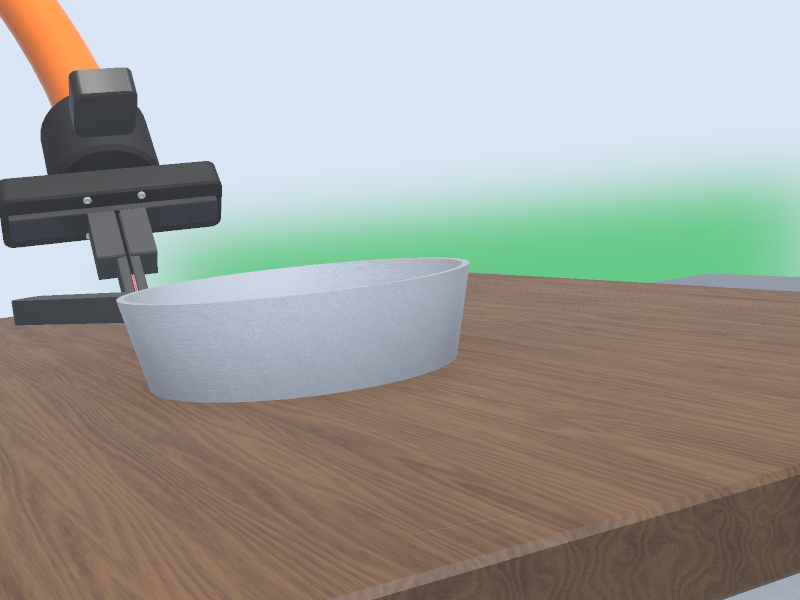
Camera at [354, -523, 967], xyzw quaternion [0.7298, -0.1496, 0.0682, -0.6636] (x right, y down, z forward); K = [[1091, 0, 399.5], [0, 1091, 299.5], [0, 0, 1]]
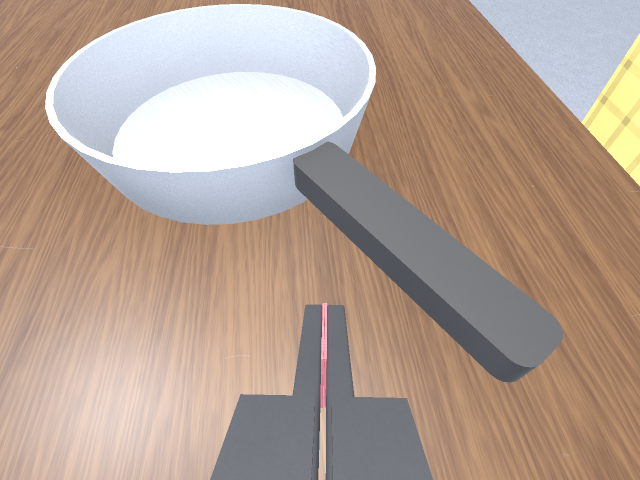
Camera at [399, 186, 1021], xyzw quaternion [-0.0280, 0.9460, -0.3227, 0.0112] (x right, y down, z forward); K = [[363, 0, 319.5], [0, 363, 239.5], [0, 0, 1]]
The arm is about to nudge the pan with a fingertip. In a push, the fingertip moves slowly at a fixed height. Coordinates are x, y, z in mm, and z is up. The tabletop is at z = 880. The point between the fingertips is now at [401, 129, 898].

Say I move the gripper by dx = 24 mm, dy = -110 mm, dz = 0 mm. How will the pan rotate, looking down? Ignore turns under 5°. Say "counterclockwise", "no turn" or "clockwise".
counterclockwise
